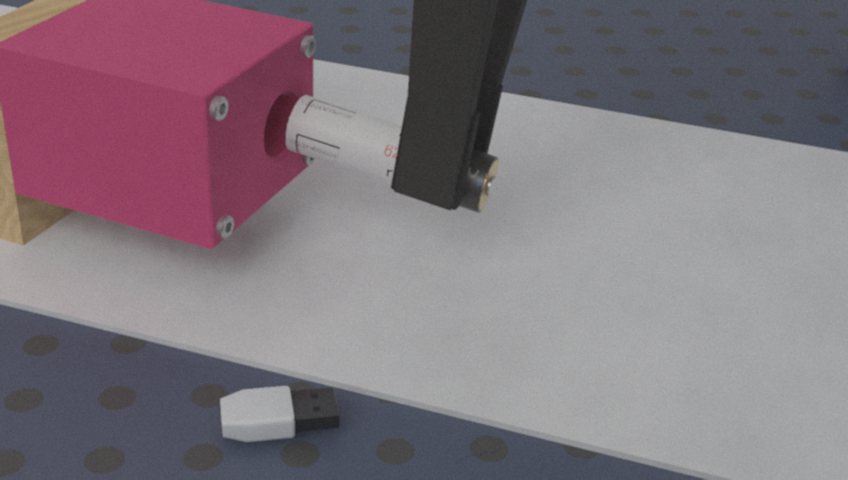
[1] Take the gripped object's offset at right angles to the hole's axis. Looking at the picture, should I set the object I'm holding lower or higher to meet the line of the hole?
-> lower
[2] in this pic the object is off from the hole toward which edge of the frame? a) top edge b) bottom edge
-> a
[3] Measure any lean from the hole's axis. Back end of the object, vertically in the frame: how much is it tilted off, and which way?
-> 4°, down
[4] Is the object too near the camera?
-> No
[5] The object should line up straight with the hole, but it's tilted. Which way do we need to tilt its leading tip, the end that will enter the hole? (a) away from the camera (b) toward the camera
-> a
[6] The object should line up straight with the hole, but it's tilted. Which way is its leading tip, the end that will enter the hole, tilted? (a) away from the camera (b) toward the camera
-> b
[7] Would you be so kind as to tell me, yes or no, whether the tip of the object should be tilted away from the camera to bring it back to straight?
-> Yes
